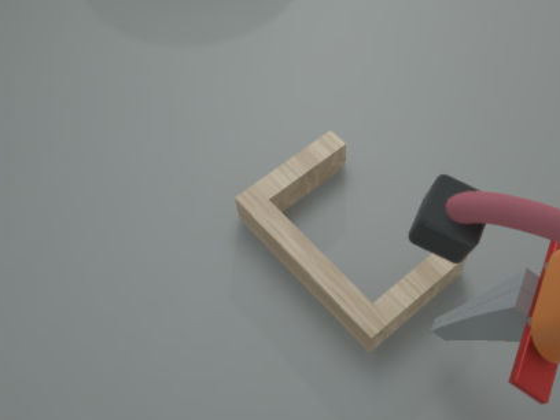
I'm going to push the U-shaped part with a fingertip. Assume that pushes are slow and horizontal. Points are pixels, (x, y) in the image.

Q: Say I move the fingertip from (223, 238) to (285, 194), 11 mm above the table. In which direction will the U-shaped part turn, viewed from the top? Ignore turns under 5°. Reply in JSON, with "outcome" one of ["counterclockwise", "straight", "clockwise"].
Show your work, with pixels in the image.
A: In the image, it goes mostly right.
The center of mass is at (334, 246).
The push's line passes above the center of mass.
Pushing right, above the center of mass, turns it clockwise.
Answer: {"outcome": "clockwise"}
